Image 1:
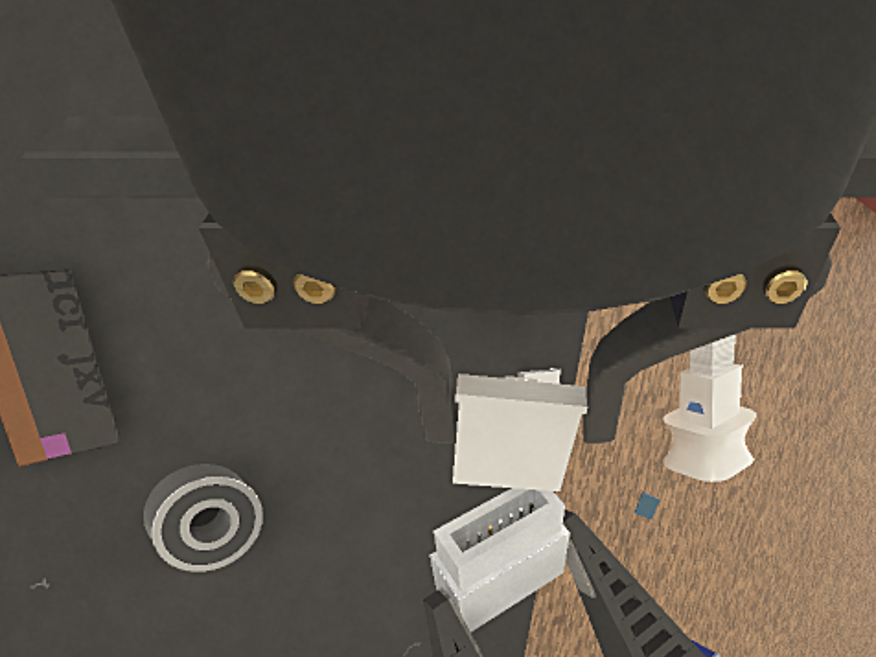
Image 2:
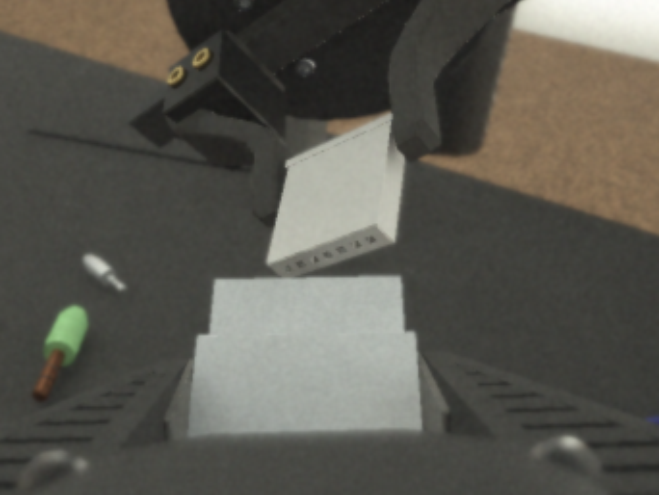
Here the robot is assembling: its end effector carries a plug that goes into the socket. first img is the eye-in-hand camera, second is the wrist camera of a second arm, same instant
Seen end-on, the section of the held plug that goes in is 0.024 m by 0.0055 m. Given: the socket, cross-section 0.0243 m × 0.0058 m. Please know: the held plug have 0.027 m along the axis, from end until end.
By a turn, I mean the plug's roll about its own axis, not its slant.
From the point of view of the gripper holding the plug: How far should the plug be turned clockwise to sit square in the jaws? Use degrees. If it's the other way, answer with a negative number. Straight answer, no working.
0
